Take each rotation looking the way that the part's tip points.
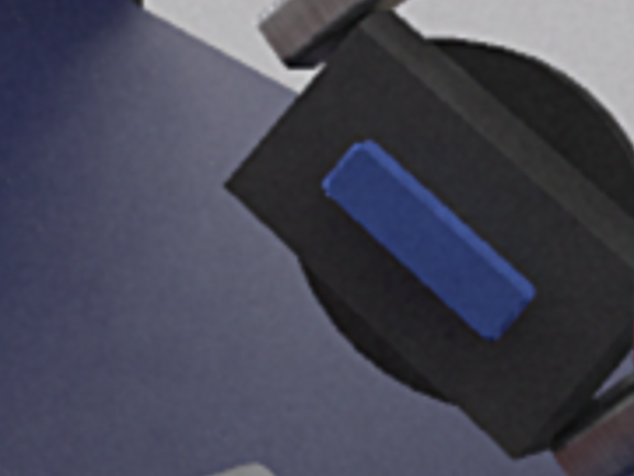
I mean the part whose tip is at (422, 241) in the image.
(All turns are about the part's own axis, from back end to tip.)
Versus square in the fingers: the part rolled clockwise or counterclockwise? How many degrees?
13 deg clockwise
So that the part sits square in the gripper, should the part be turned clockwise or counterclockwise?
Counterclockwise
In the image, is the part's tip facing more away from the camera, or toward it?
Toward
